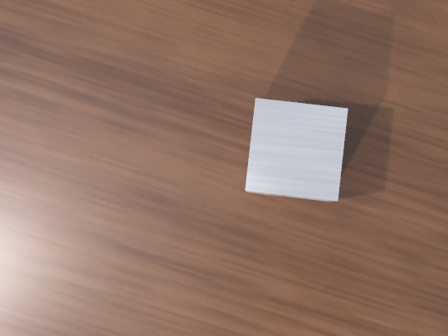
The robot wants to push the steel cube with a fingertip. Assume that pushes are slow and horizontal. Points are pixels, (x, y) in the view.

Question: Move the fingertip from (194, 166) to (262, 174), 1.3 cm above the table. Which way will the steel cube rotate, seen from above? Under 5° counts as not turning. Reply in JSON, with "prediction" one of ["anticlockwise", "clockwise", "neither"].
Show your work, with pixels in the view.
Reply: In the view, it goes mostly right.
The center of mass is at (294, 153).
The push's line passes below the center of mass.
Pushing right, below the center of mass, turns it counterclockwise.
Answer: {"prediction": "anticlockwise"}
